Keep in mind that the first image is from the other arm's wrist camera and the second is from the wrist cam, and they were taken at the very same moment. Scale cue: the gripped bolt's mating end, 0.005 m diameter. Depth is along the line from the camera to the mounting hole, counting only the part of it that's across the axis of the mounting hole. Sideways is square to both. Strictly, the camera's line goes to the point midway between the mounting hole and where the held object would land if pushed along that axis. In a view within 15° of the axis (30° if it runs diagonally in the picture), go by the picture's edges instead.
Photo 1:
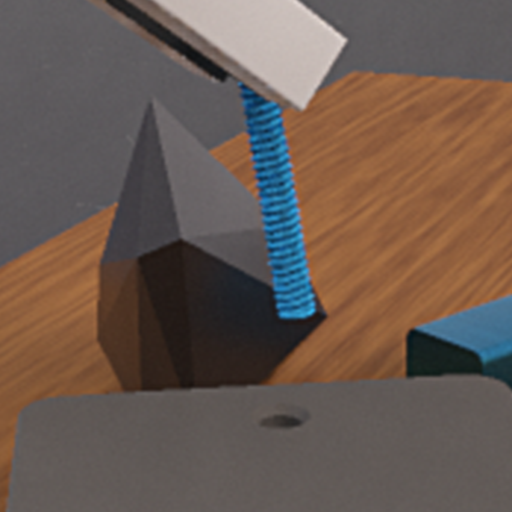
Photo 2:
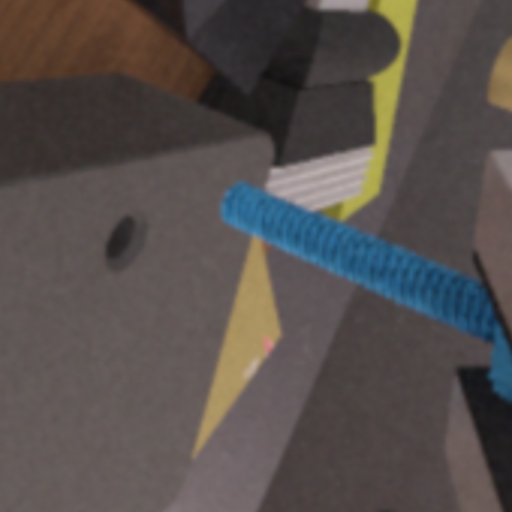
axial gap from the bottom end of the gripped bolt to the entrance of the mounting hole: 10 mm
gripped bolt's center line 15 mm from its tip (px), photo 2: (347, 251)
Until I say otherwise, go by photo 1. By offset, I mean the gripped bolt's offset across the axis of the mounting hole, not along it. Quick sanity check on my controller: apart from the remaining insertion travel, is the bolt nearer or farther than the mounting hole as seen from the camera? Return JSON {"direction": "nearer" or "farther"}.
{"direction": "farther"}
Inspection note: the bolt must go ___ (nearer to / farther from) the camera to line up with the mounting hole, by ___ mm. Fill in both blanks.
Nearer to, 9 mm
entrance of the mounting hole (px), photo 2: (126, 241)
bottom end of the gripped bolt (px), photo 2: (235, 202)
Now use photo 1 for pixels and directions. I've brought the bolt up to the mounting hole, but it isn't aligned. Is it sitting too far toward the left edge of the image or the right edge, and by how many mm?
The right edge, 2 mm
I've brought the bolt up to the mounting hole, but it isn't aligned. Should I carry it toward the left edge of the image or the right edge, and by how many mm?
The left edge, 2 mm
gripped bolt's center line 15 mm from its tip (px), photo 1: (277, 200)
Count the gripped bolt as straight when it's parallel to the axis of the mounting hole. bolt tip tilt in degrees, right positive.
9
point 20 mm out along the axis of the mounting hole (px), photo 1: (278, 265)
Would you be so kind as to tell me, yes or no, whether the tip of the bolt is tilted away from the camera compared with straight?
No
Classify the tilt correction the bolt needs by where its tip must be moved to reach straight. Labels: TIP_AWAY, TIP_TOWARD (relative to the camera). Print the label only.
TIP_AWAY
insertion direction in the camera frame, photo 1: [0.04, 0.90, 0.43]
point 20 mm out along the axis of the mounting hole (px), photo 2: (274, 320)
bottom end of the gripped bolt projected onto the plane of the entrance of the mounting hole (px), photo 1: (297, 387)
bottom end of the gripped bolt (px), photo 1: (297, 313)
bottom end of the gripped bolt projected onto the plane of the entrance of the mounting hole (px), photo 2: (161, 167)
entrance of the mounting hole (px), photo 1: (280, 415)
